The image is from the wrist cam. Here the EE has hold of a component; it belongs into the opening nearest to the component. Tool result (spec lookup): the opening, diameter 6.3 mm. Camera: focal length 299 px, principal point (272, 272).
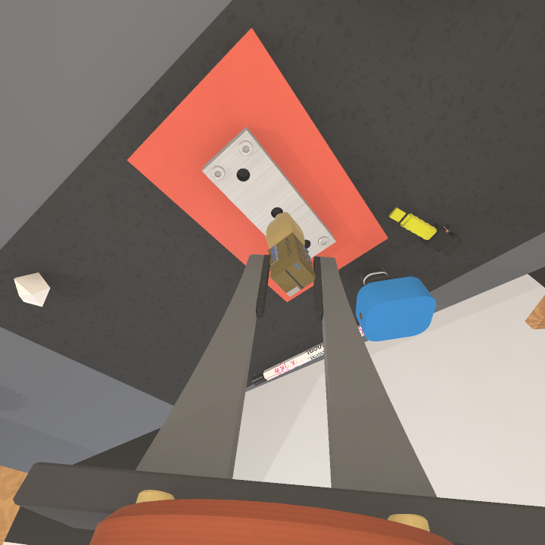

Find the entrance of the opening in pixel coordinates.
(277, 212)
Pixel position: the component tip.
(280, 218)
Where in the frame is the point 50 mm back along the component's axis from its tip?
(294, 278)
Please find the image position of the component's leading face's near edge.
(279, 213)
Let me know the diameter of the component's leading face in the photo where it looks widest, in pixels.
12 px
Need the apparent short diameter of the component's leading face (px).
11 px
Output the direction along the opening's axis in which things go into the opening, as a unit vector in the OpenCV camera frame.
[-0.09, -0.61, 0.78]
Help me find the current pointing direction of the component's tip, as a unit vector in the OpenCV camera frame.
[-0.06, -0.55, 0.83]
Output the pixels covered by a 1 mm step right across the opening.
1.8
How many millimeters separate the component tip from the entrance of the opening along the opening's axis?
22.7 mm
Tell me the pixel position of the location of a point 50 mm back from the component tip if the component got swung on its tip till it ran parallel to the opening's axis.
(297, 287)
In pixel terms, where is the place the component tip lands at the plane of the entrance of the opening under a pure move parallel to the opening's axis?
(276, 198)
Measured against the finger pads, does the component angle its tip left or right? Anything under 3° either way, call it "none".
Left
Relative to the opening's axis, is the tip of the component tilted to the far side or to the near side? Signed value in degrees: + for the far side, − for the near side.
5
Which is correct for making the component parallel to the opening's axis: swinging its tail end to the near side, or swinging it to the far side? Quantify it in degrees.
Far side, 5°
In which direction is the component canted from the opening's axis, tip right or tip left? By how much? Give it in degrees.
Right, 1°
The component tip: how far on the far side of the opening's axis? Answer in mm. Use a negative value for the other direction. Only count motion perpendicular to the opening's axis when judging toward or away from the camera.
-8.5
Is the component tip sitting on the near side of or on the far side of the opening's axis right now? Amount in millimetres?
Near side, 8.5 mm
